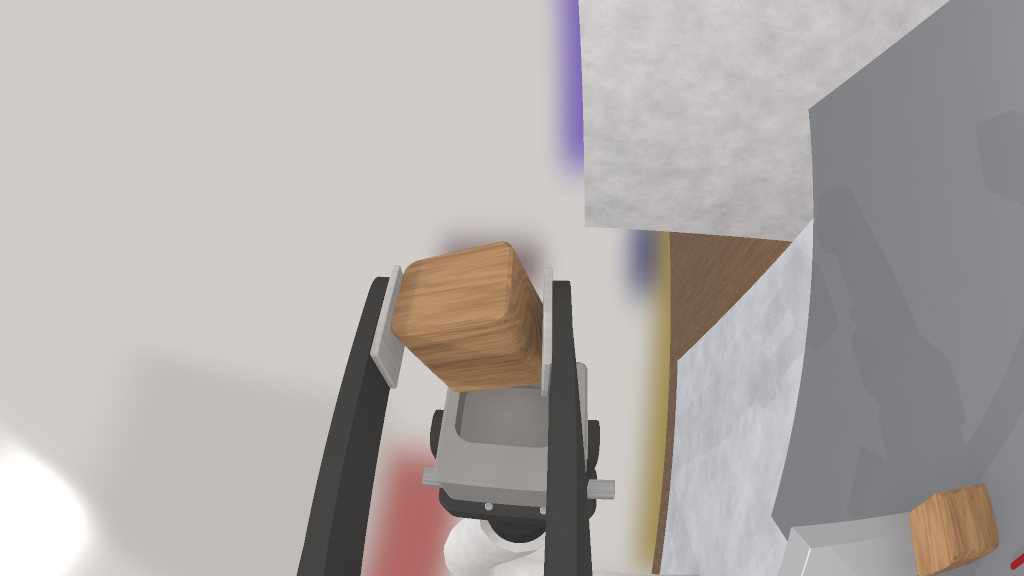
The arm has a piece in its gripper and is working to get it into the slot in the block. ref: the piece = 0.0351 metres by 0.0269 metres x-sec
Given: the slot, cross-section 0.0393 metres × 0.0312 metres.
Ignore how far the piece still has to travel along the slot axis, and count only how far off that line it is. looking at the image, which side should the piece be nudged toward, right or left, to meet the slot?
right

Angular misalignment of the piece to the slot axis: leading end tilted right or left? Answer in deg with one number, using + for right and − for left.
19

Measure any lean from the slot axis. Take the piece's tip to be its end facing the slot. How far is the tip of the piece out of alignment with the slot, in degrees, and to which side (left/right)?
19 degrees, right

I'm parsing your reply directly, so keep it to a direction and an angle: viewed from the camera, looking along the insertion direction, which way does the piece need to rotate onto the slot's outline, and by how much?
clockwise 2°

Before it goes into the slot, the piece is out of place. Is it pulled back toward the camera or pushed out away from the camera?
Pushed out

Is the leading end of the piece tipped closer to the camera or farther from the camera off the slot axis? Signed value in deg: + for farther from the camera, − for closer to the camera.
-3

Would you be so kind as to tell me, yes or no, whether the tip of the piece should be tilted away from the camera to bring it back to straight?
Yes

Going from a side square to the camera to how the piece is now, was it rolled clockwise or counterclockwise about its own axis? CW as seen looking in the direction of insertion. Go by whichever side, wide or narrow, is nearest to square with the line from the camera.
Clockwise

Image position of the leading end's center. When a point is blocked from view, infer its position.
(500, 352)

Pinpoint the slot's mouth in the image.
(508, 407)

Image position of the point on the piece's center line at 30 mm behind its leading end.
(460, 300)

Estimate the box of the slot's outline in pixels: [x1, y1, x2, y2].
[452, 368, 560, 448]

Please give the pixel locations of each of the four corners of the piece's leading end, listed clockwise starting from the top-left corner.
(459, 328), (549, 313), (548, 381), (450, 392)

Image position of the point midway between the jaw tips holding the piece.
(474, 286)

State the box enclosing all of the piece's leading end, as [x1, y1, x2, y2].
[450, 313, 549, 392]

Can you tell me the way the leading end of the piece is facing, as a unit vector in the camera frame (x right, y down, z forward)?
[0.35, 0.59, 0.73]

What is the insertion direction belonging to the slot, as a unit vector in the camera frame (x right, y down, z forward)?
[0.02, 0.61, 0.79]

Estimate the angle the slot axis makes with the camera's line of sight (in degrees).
22 degrees

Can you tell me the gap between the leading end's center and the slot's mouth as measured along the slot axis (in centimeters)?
3.40 cm

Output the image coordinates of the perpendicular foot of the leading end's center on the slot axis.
(505, 367)

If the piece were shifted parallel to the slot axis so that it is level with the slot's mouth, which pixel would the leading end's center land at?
(503, 395)

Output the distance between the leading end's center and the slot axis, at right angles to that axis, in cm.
0.57 cm

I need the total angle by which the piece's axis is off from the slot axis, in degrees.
20 degrees
